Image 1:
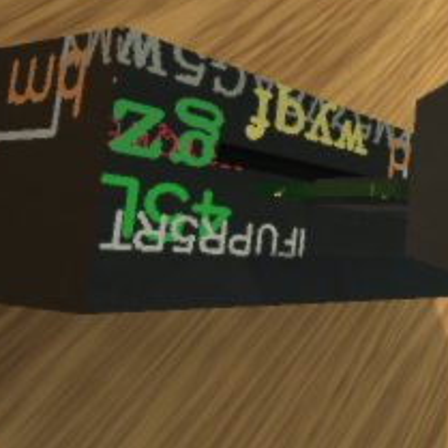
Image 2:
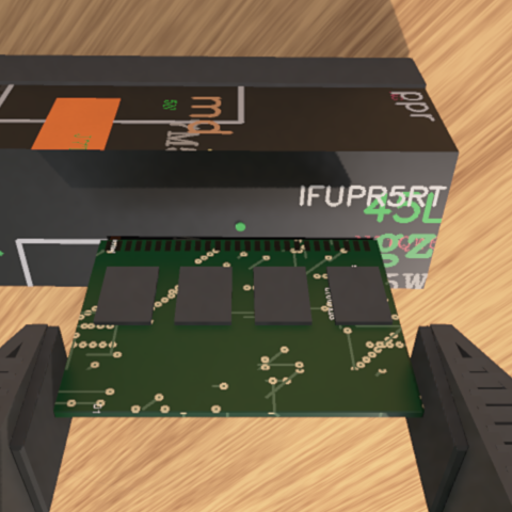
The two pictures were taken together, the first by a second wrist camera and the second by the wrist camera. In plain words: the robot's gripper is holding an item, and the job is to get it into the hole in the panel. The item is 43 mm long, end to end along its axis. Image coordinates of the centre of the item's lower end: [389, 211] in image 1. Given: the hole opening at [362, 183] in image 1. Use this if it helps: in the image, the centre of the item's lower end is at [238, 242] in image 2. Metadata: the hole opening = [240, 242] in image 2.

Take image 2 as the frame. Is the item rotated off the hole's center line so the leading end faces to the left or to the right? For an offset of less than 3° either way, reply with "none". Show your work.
Leading end at [238, 242]
30 mm back along its center line: [238, 350]
If it were straight, that would be at [238, 350]
The difference has a component of 0.0 px to the left
At about 5.92 px/mm, that's 0.0 / 5.92 = 0.0 mm
Its back end leans asin(0.0 / 30) = 0° that way
So: none
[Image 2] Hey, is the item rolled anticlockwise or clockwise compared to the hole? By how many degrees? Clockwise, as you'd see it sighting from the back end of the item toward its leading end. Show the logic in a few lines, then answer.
Across its leading end, its midline runs from [105, 242] to [372, 242]
Matched to the hole, that would run from [105, 241] to [372, 243]
So it's rolled about 0°
So: 0°
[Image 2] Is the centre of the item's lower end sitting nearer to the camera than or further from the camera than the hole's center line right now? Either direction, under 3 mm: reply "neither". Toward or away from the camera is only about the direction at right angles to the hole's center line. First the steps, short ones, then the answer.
Image 2: leading end at [238, 242], hole at [240, 242]
Image 1: leading end at [389, 211], hole at [362, 183]
Let g be the gap along the axis, d the offset away from image 2's camera, and s the offset to the right in image 2
s ≈ -0.3 mm
In image 2 it looks -0.1 mm out along the axis: 0.61 g + 0.79 d = -0.1
In image 1 it looks 5.3 mm across the axis (down is positive): -0.99 d - 0.16 s = 5.3
Solving: g = 6.7 mm, d = -5.3 mm
So: Nearer
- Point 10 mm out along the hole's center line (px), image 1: [404, 182]
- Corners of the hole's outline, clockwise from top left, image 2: [106, 235], [374, 237], [372, 249], [108, 247]
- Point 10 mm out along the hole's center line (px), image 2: [240, 272]
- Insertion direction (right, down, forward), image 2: [0.00, -0.64, 0.77]
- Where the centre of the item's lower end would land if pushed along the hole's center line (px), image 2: [238, 222]
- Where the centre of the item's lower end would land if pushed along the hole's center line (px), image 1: [361, 210]
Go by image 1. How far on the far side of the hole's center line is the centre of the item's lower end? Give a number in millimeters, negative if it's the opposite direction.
-0.4
